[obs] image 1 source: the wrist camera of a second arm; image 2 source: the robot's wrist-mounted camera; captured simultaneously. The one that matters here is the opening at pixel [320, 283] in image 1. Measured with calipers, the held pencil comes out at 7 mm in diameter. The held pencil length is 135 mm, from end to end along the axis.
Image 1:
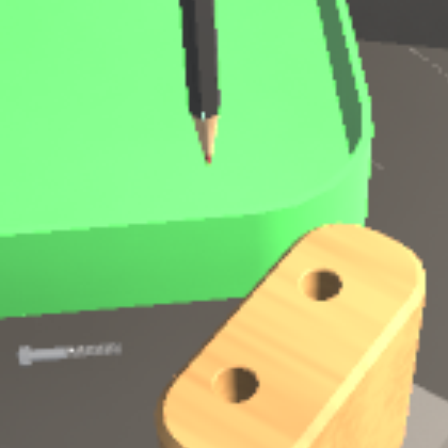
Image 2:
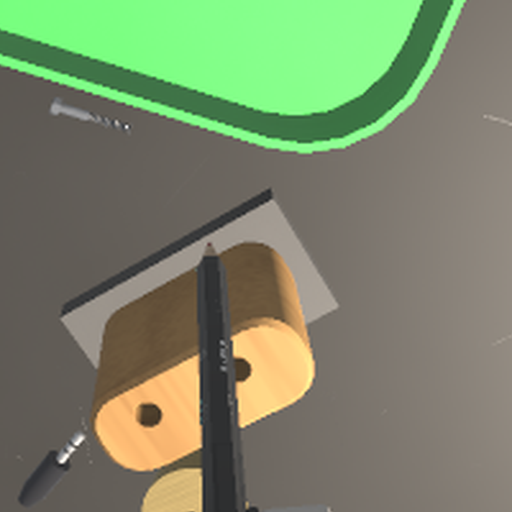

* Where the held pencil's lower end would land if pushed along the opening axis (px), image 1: (208, 170)
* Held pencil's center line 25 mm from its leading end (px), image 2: (211, 283)
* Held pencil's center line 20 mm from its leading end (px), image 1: (203, 93)
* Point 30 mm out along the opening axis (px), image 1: (324, 173)
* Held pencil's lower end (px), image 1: (208, 165)
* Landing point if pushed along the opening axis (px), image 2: (209, 240)
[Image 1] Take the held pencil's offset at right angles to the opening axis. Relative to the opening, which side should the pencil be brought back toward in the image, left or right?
Right
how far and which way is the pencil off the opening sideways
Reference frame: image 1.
22.1 mm left
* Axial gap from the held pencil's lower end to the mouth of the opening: 1.5 mm
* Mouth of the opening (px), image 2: (236, 370)
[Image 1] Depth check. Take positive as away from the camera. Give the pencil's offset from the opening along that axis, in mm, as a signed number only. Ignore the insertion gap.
+31.4
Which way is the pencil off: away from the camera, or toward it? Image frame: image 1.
away
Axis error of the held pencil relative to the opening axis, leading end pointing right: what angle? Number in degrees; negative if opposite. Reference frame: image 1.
0
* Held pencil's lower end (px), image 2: (209, 243)
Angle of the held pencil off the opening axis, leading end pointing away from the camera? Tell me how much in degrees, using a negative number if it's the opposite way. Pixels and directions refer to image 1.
0
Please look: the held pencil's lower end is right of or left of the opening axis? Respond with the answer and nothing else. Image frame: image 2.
Left
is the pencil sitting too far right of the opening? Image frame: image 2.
no
